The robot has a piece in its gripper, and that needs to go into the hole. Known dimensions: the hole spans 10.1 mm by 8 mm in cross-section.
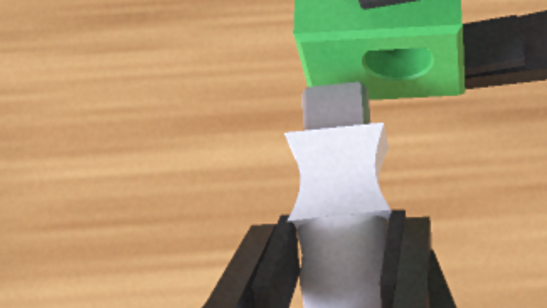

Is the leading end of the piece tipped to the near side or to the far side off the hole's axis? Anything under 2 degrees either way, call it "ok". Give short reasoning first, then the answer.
If it were straight, the piece would be seen about 58° from end-on
It's seen about 65° from end-on
Its back end leans 65 - 58 = 7° to the far side, so its leading end points to the near side
=> Near side

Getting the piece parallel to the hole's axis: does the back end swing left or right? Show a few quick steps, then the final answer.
Leading end at (335, 91)
30 mm back along its center line: (346, 288)
If it were straight, that would be at (332, 281)
The difference has a component of 14.2 px right
At about 7.42 px/mm, that's 14.2 / 7.42 = 1.9 mm
Its back end leans asin(1.9 / 30) = 4° that way, so its leading end points left
=> Left

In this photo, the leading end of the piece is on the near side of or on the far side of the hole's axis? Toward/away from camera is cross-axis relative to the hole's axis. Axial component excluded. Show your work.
Leading end at (335, 91), hole at (398, 61)
Gap along the axis ≈ 3.7 mm
Pushed straight in, it lands at (335, 71)
Its miss has a component of 9.8 px to the far side
Scale that way ≈ 3.62 px/mm
Offset = 9.8 / 3.62 = 2.7 mm
=> Far side

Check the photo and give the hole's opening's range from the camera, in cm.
15.9 cm

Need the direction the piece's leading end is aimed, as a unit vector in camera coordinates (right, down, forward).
[-0.11, -0.89, 0.44]

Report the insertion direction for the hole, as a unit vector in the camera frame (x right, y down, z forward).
[-0.06, -0.84, 0.54]

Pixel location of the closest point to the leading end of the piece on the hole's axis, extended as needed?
(398, 81)
